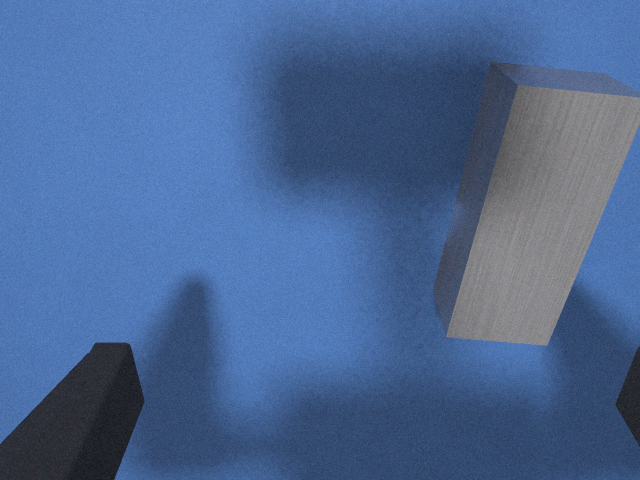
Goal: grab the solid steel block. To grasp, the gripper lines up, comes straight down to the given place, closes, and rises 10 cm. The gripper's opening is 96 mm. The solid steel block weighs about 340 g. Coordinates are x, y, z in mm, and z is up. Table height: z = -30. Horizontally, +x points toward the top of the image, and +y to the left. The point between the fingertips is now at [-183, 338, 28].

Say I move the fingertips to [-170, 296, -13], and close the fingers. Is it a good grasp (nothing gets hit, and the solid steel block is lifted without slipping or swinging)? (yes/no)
yes
